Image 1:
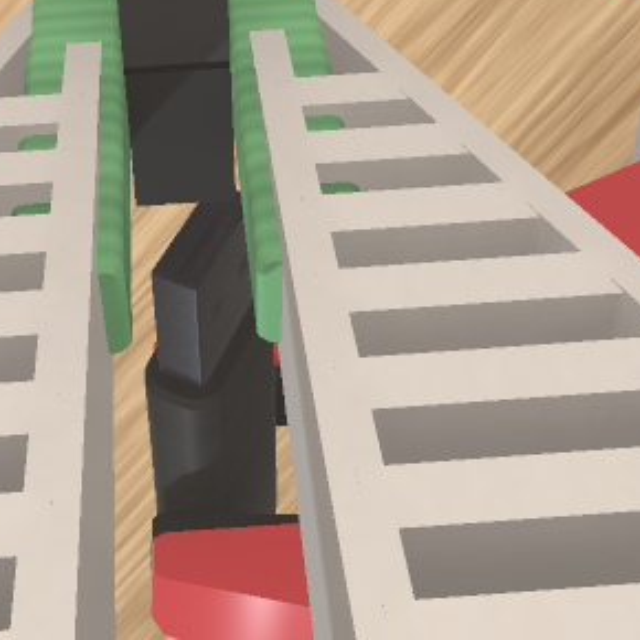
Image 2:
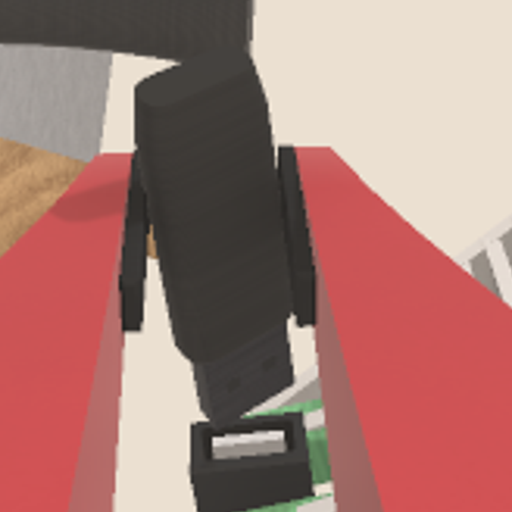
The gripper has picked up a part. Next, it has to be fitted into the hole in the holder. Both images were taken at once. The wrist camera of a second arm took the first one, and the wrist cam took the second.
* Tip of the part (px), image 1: (204, 231)
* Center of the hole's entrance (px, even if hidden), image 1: (182, 141)
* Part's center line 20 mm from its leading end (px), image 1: (213, 389)
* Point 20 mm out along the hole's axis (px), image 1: (193, 311)
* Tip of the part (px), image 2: (248, 396)
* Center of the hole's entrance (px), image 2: (247, 439)
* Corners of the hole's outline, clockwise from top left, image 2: (200, 428), (292, 418), (295, 450), (200, 460)
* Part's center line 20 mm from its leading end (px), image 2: (227, 273)
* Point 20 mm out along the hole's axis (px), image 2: (227, 322)
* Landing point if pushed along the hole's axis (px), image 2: (256, 448)
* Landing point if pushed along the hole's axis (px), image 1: (200, 150)
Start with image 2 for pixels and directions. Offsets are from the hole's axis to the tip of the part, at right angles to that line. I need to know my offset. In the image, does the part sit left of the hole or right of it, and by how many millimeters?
Right of it, 1 mm
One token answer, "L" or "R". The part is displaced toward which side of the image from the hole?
R
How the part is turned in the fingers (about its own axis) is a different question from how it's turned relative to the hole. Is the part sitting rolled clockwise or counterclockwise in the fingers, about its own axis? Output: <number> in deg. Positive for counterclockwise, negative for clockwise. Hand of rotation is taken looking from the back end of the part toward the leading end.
29
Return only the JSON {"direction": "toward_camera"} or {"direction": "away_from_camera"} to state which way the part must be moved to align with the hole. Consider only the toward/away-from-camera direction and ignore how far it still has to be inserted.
{"direction": "away_from_camera"}
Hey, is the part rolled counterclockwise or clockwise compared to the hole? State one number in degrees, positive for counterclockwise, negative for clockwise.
30
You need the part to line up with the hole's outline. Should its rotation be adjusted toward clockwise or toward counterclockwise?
It should be adjusted toward clockwise.
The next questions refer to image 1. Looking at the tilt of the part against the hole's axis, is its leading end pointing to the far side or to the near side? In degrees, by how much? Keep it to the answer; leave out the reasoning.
0 deg
